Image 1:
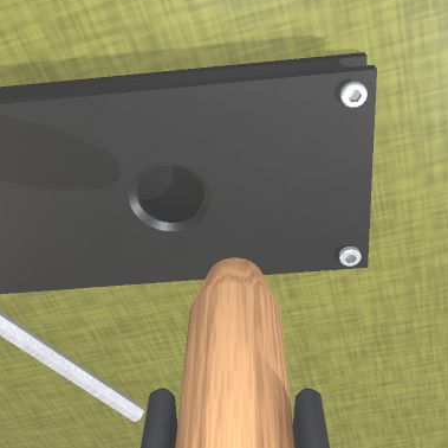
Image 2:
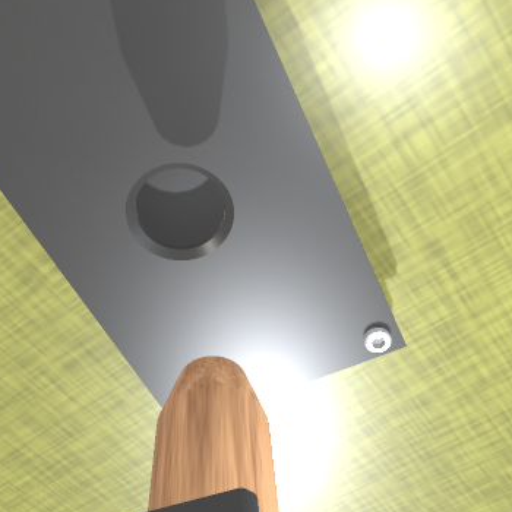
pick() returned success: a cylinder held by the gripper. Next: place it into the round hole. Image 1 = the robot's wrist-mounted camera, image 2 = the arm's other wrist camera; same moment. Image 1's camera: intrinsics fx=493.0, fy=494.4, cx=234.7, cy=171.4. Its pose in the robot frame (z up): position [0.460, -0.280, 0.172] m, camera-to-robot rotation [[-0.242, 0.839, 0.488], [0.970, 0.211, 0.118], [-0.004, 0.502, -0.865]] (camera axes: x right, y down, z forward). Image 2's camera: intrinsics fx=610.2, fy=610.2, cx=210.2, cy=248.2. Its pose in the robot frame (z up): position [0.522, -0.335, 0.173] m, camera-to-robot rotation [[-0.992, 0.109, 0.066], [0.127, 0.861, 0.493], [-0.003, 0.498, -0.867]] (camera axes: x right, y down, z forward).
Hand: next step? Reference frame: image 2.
Move the cylinder 8 mm left and 16 mm toward the camera. Then push it straight in.
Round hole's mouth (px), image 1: (169, 198)
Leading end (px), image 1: (235, 279)
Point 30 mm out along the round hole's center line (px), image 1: (153, 273)
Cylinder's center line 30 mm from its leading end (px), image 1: (235, 406)
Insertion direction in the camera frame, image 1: [0.00, -0.50, 0.87]
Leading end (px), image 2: (212, 382)
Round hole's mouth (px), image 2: (179, 213)
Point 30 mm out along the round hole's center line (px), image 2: (171, 295)
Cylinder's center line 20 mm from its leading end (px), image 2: (213, 477)
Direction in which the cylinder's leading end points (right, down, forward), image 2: [0.00, -0.50, 0.87]
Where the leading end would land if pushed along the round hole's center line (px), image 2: (212, 281)
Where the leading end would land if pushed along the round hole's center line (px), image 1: (235, 197)
